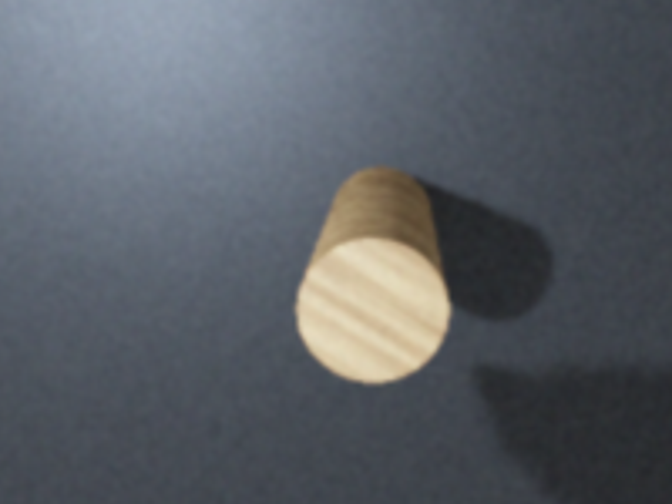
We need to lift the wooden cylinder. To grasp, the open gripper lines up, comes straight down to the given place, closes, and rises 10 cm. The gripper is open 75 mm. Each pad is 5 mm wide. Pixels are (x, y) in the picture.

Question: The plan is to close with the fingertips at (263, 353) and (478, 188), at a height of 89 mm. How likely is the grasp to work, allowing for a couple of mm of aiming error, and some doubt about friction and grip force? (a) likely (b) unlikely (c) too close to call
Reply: a
